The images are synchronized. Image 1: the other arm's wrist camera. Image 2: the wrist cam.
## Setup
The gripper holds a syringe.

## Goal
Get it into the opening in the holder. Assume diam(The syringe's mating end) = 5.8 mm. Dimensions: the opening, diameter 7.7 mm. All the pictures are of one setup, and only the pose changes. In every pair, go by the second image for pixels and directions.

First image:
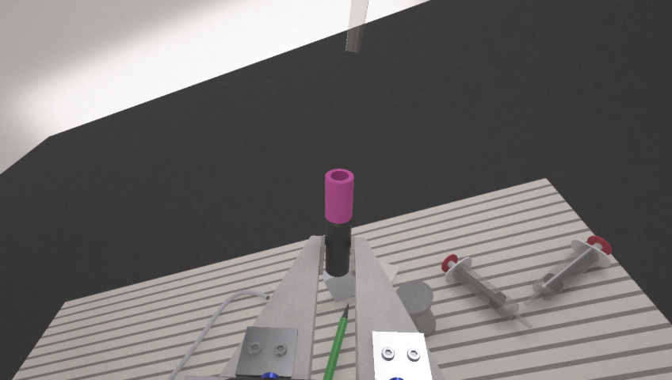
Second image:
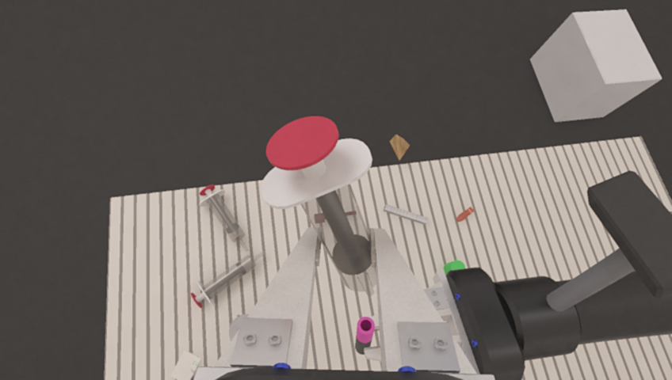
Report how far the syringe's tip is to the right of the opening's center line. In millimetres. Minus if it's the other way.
-0.6

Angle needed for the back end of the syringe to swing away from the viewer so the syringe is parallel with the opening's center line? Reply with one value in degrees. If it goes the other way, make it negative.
-2

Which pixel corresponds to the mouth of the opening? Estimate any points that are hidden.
(366, 325)

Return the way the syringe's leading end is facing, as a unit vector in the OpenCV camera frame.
[0.27, 0.65, 0.71]

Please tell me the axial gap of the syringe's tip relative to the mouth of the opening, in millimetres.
48.8 mm

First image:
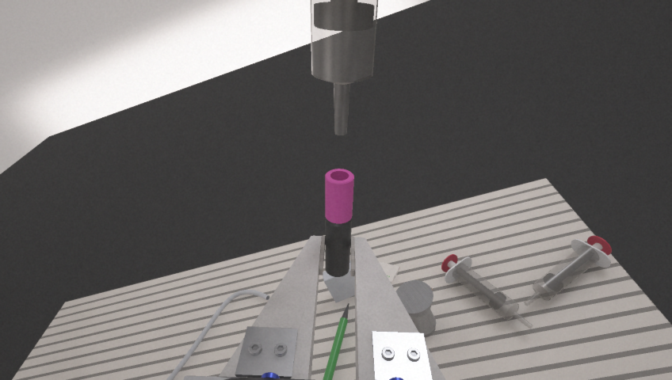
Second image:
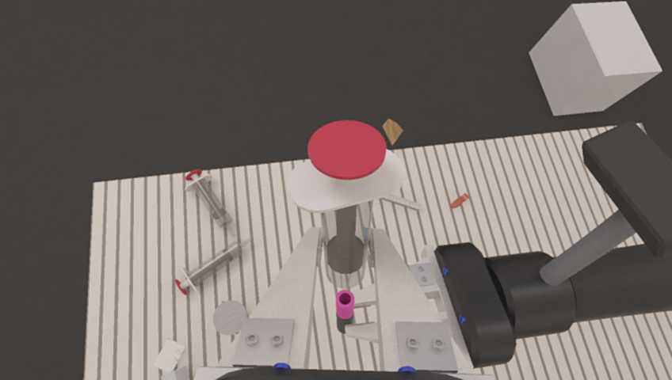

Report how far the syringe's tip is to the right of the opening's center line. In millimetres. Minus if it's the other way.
0.0

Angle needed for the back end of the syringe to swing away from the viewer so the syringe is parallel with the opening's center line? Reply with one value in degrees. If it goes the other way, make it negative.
0

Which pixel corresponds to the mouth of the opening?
(345, 298)

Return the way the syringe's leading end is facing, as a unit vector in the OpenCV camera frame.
[0.01, 0.61, 0.79]

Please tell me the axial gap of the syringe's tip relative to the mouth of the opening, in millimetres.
19.0 mm

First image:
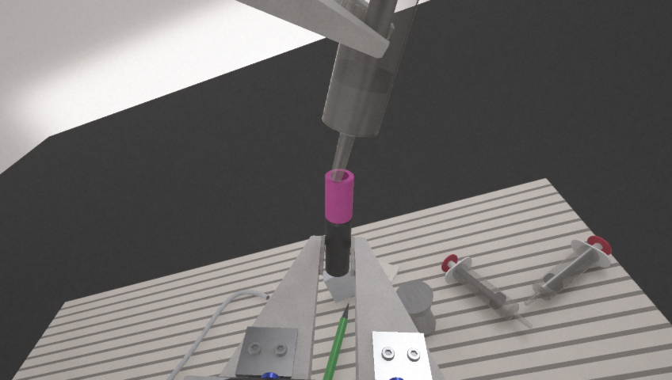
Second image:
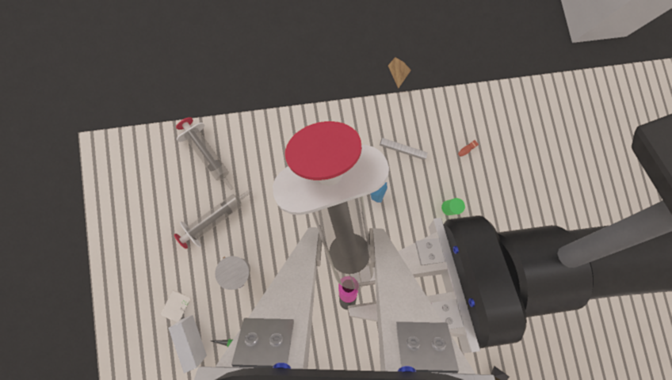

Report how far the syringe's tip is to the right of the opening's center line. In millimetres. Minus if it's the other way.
+5.4

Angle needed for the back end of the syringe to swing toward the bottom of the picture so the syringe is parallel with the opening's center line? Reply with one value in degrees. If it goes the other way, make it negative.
+11

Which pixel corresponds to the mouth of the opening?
(348, 286)

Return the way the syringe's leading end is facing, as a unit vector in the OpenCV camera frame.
[0.15, 0.61, 0.78]

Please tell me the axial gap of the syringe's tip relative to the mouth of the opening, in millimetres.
1.6 mm

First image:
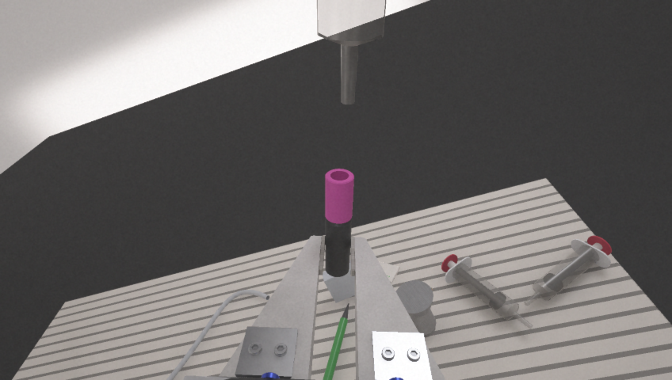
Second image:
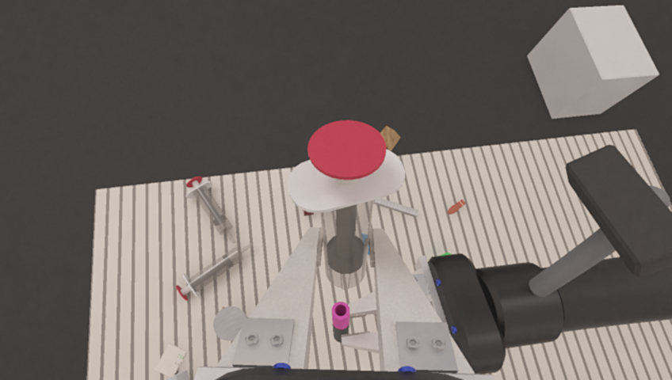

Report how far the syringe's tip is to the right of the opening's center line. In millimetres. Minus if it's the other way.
+2.7

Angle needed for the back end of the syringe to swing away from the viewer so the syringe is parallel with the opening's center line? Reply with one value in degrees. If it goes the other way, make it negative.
0

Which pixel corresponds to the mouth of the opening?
(340, 310)

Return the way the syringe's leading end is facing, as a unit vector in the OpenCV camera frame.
[0.01, 0.61, 0.79]

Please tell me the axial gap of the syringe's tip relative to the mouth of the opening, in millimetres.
32.2 mm

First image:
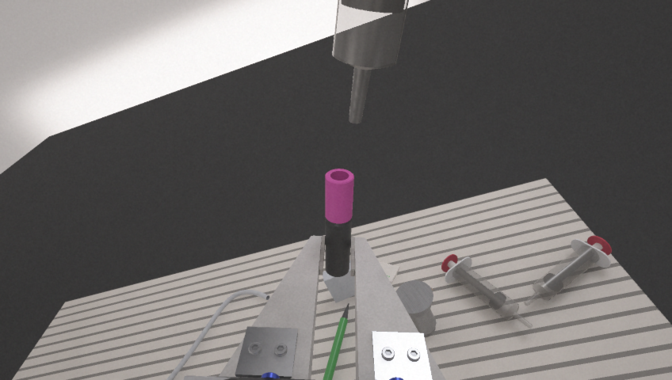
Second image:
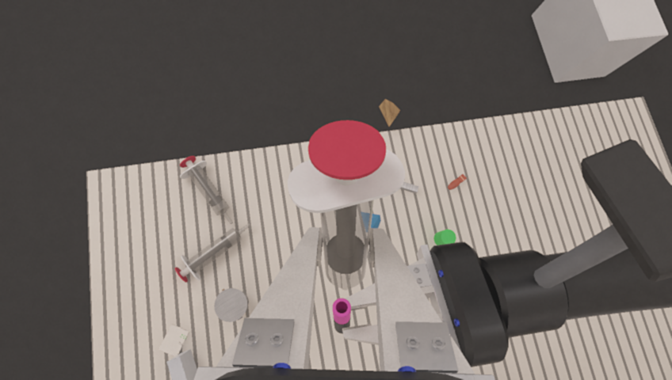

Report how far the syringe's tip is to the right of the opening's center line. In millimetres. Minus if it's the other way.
+2.2

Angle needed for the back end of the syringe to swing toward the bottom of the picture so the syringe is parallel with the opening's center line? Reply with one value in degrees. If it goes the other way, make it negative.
+5

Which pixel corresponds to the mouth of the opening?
(341, 307)

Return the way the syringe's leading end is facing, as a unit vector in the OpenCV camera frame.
[0.01, 0.61, 0.79]

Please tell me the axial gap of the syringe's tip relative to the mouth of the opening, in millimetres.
25.3 mm
